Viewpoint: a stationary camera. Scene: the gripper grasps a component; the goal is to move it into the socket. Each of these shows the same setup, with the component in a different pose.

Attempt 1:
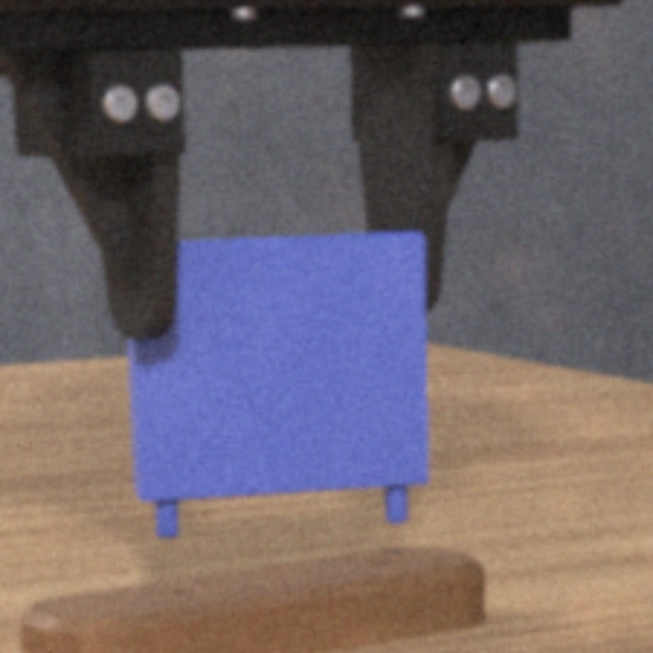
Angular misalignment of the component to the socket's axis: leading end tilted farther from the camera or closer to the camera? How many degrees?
Closer, 0.1°
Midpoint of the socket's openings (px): (285, 576)
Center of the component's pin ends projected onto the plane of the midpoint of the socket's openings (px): (284, 576)

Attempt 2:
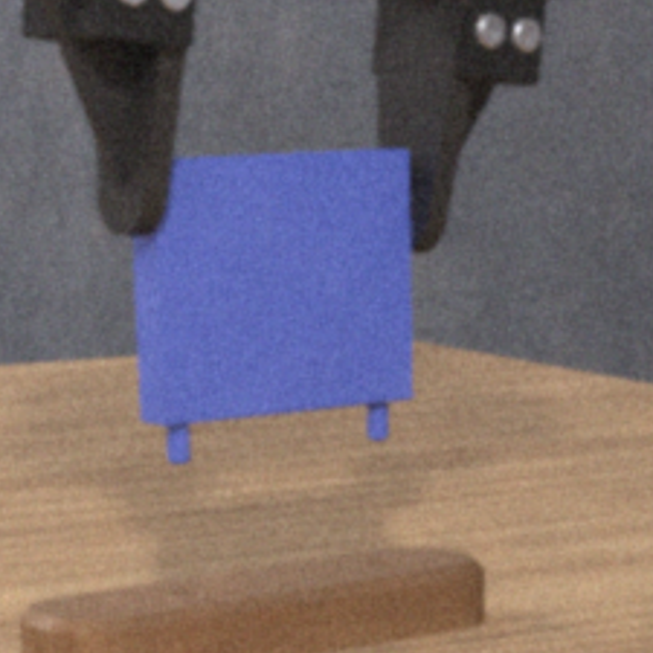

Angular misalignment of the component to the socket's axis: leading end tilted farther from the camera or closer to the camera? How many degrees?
0.0°
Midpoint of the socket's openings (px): (285, 576)
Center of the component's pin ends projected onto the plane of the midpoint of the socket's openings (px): (285, 576)

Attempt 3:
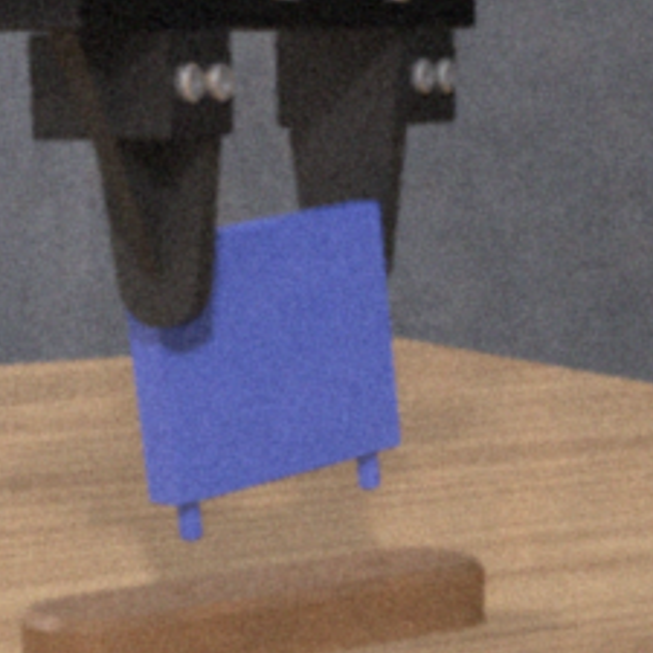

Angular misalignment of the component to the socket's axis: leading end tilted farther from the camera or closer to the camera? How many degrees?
Farther, 2.9°
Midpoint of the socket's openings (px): (285, 576)
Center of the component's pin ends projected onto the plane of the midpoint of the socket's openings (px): (285, 576)

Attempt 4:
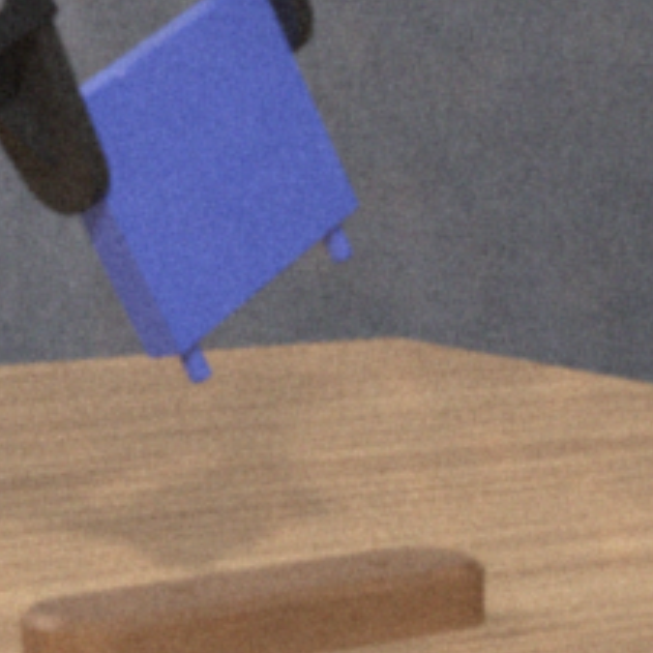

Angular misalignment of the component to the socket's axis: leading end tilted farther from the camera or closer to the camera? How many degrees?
Farther, 13.3°
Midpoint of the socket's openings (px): (285, 576)
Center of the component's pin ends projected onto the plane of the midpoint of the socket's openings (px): (283, 579)
